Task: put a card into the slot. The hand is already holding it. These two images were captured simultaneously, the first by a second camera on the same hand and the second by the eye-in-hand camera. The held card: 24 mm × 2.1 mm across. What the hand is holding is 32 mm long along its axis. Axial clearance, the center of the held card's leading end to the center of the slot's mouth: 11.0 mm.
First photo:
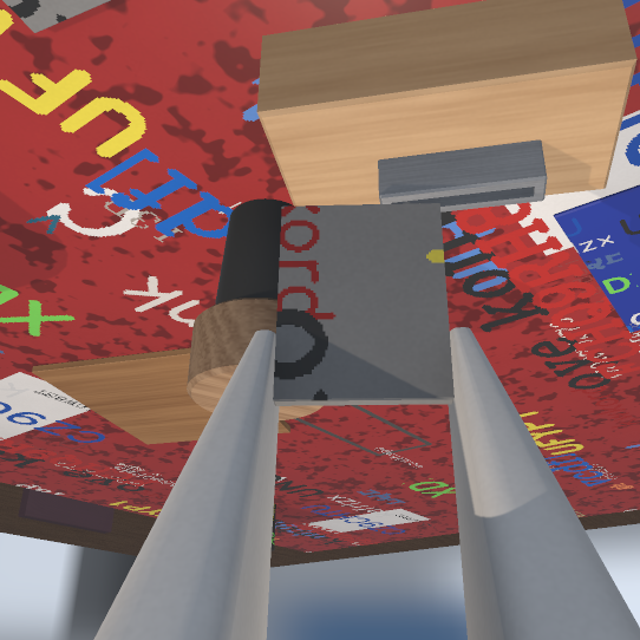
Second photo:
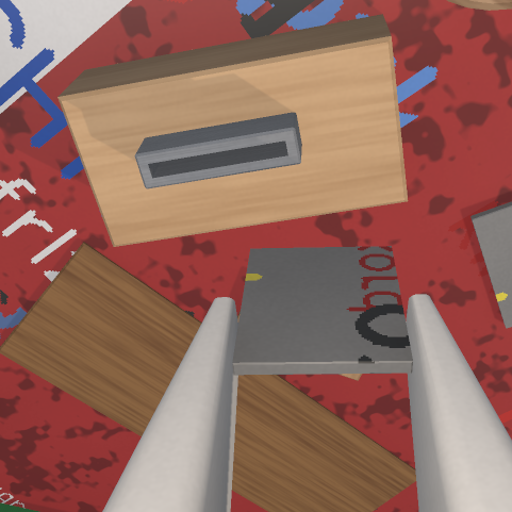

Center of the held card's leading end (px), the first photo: [360, 208]
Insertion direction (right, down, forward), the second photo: [0.02, -0.57, 0.82]
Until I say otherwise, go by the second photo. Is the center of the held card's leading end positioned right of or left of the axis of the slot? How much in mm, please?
Right, 20 mm
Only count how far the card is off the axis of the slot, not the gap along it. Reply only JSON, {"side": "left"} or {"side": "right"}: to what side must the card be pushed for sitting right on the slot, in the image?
{"side": "left"}
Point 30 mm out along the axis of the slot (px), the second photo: [193, 241]
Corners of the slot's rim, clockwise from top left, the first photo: [391, 202], [534, 186], [533, 196], [393, 212]
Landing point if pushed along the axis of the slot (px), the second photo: [320, 223]
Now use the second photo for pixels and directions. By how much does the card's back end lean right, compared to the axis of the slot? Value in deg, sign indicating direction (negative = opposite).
0
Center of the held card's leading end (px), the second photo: [320, 252]
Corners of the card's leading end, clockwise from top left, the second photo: [250, 247], [391, 245], [390, 256], [251, 258]
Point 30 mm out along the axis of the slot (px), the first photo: [476, 354]
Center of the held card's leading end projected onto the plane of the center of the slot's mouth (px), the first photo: [359, 152]
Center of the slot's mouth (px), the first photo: [462, 199]
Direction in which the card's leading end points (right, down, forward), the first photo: [0.00, -0.90, 0.43]
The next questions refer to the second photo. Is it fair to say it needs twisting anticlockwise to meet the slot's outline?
Yes
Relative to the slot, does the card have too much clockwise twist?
Yes.
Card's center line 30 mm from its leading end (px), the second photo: [322, 359]
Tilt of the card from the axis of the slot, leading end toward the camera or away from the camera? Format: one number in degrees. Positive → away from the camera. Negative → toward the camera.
0
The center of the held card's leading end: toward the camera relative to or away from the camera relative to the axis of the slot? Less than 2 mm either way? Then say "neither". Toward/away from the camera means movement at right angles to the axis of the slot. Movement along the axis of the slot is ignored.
Away
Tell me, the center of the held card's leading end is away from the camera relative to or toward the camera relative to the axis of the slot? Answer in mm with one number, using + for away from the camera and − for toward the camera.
9
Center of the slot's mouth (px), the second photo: [217, 159]
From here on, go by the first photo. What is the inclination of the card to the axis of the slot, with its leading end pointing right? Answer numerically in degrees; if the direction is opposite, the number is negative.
0
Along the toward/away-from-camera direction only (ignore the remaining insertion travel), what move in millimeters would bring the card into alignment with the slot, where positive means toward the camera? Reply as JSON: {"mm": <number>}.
{"mm": -14}
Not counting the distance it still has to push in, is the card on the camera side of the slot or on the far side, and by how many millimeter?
On the camera side, 14 mm.
